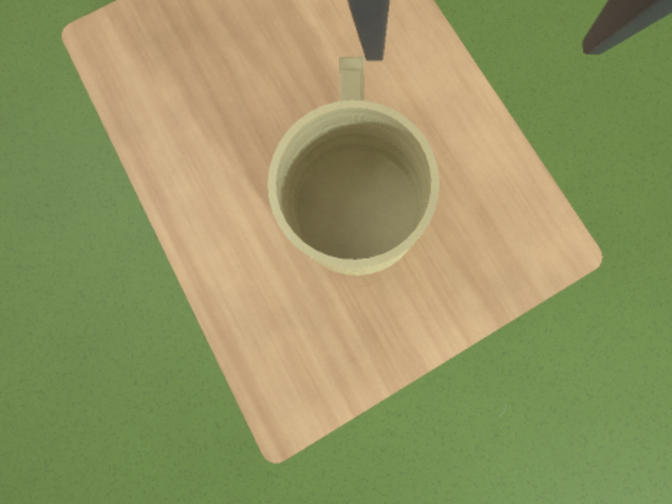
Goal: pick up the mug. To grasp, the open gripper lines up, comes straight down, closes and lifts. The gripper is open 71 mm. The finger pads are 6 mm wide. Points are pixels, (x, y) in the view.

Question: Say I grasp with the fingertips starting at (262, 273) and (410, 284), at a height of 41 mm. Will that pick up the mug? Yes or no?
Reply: No
